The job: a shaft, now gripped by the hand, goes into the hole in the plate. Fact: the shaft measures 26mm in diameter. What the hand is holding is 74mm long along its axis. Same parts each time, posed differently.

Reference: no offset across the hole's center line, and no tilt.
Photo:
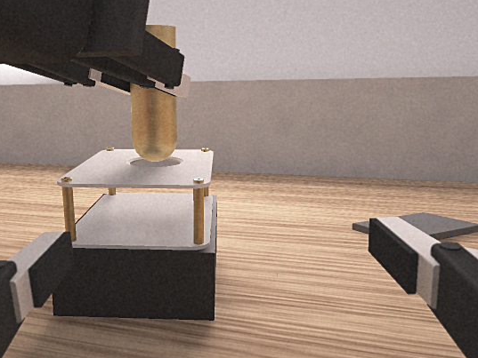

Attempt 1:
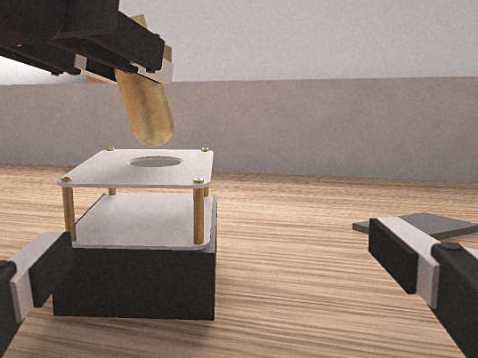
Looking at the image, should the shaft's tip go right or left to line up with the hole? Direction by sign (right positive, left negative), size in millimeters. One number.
-2.4
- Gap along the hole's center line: 7.2 mm

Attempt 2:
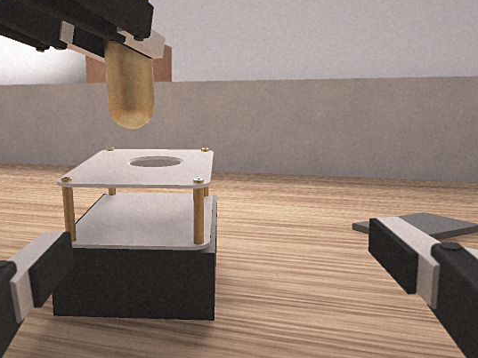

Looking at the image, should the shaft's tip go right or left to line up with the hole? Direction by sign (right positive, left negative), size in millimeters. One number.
12.1
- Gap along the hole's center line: 19.7 mm

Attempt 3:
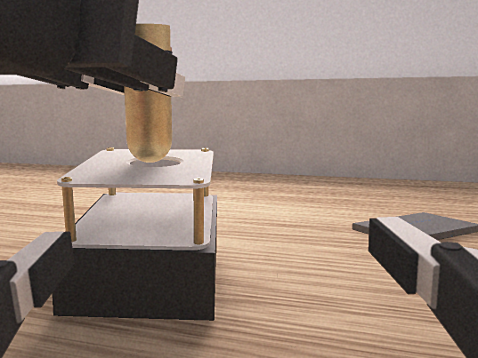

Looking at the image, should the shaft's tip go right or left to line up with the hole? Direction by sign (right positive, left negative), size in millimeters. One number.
3.0
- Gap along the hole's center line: 0.4 mm
